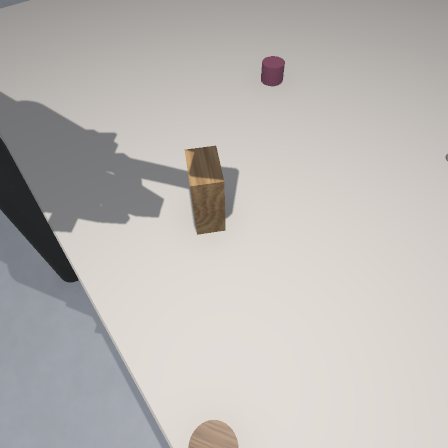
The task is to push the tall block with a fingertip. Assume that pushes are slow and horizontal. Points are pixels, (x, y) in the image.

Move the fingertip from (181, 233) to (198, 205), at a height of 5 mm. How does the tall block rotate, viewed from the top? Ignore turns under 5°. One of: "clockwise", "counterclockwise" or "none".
clockwise
